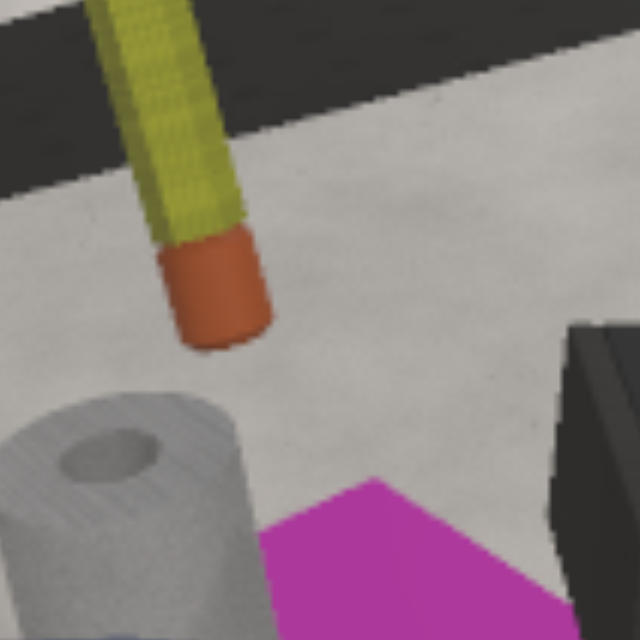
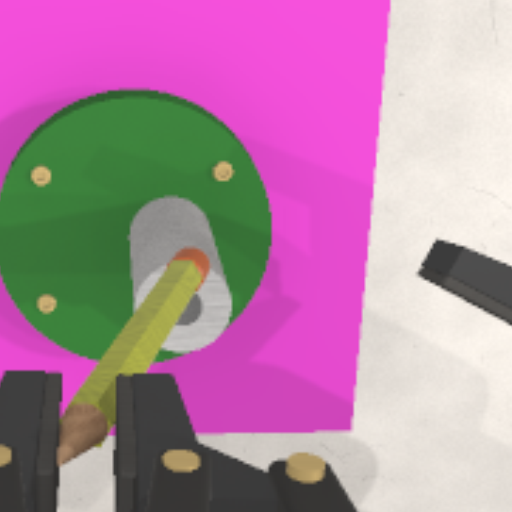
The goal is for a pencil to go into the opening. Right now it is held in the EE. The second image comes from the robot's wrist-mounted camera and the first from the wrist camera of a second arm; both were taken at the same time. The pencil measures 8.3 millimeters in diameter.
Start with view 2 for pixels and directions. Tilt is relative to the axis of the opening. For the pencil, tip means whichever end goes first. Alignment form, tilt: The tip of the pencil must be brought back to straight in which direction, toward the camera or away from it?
The tip must be brought back 6° toward the camera.
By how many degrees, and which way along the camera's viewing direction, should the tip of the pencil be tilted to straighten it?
6° toward the camera
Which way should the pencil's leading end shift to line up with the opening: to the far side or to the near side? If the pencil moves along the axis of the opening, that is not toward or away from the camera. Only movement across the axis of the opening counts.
far side
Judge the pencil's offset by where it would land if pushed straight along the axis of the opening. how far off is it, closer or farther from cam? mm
closer, 12.1 mm
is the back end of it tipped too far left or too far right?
left
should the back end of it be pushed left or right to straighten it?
right
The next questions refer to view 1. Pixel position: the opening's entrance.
(109, 456)
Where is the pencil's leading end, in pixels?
(230, 339)
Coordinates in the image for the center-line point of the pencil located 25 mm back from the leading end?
(151, 54)
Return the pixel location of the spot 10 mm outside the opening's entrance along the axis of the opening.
(85, 353)
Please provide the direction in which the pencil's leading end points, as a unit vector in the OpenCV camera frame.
[0.27, 0.94, 0.19]
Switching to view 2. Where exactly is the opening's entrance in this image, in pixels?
(183, 307)
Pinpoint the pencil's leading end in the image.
(191, 264)
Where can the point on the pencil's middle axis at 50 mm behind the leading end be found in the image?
(138, 344)
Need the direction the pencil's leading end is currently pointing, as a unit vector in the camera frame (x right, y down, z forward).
[0.28, -0.38, 0.88]
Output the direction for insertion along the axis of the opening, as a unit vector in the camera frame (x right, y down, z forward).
[0.02, -0.43, 0.90]
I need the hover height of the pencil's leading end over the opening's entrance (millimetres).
6.4 mm
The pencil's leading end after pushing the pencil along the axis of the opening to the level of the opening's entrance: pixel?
(189, 254)
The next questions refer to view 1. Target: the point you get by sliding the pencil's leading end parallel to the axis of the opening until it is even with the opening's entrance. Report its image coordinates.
(243, 405)
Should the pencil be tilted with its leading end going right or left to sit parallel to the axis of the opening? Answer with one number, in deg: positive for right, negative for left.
-4
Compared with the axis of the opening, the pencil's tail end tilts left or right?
left
